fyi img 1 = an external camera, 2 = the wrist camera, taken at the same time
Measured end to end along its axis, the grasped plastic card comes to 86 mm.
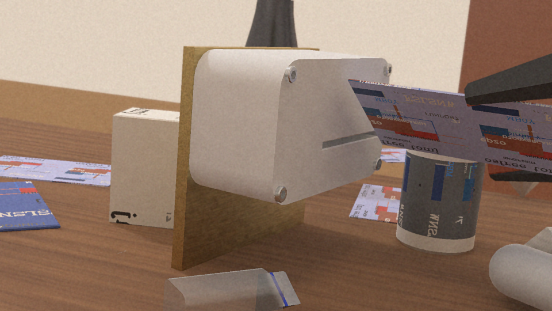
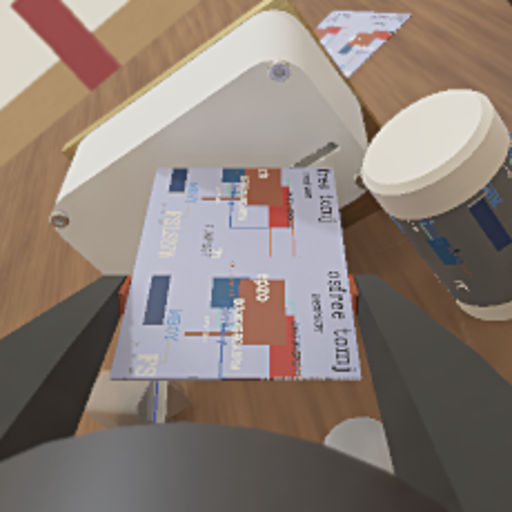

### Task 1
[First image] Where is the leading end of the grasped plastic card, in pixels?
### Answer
(366, 113)
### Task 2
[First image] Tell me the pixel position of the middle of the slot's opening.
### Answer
(352, 139)
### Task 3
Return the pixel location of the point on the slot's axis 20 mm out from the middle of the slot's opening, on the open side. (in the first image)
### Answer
(393, 146)
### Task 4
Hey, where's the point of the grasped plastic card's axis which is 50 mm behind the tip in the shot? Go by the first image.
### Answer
(476, 131)
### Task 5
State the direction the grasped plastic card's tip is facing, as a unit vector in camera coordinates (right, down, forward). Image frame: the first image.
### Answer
[-0.84, -0.18, 0.51]
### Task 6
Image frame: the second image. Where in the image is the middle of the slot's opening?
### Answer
(262, 190)
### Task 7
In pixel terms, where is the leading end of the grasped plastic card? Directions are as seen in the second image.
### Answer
(245, 168)
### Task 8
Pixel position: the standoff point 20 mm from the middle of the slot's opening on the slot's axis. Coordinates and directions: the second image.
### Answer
(262, 227)
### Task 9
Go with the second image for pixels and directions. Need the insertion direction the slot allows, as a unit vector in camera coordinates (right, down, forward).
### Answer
[0.00, -0.59, 0.81]
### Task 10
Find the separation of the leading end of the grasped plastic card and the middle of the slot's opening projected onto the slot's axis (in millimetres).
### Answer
4.3 mm
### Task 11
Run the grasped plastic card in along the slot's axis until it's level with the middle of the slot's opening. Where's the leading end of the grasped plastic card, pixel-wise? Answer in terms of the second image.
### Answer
(245, 161)
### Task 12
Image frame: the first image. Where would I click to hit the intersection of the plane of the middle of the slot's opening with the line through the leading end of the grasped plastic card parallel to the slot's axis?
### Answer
(357, 112)
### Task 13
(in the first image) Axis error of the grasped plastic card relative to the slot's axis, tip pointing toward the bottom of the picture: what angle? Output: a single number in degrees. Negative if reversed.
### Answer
0
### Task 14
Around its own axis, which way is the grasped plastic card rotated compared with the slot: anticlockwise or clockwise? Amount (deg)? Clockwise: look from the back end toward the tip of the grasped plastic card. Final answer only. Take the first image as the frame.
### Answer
clockwise, 36°
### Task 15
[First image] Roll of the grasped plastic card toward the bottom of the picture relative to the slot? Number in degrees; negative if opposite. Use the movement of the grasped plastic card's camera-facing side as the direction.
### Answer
-36
